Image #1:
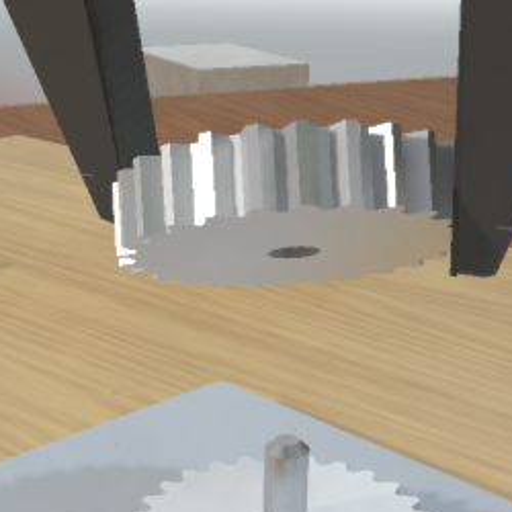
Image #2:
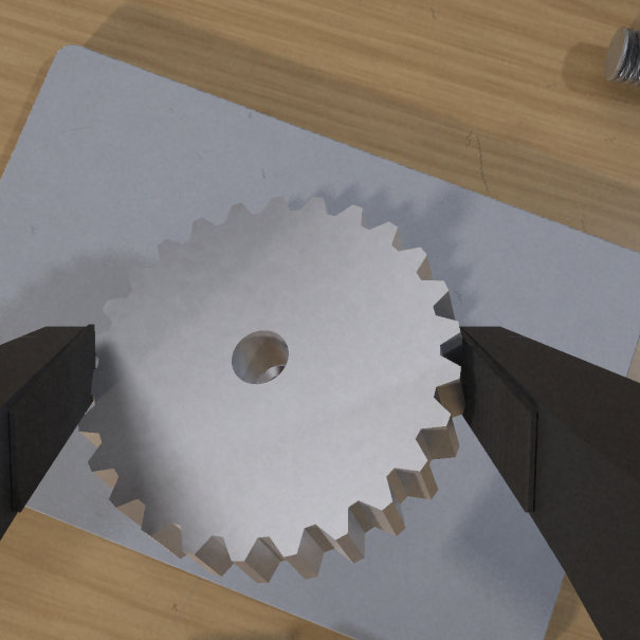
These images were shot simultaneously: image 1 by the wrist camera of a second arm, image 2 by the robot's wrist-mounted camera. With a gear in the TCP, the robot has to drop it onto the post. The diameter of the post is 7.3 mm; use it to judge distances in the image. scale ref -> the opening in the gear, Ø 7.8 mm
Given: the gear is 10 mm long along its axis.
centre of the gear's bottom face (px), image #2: x=280, y=389
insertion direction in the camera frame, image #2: [0.00, 0.16, 0.99]
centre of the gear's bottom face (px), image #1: x=293, y=252
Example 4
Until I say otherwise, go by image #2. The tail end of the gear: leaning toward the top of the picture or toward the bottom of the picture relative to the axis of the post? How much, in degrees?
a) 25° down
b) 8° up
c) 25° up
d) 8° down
c
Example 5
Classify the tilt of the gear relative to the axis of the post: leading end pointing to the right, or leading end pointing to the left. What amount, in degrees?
right, 15°
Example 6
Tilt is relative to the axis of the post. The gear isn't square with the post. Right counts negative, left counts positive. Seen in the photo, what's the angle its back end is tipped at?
15°
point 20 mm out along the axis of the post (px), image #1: x=292, y=321
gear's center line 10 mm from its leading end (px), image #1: x=290, y=184
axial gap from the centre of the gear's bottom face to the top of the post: 30.6 mm
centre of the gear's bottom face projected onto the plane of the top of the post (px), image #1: x=286, y=440
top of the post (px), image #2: x=279, y=387
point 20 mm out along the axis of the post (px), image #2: x=280, y=388
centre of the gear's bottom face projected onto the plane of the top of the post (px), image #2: x=279, y=387
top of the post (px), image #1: x=287, y=439
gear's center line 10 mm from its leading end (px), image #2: x=260, y=358
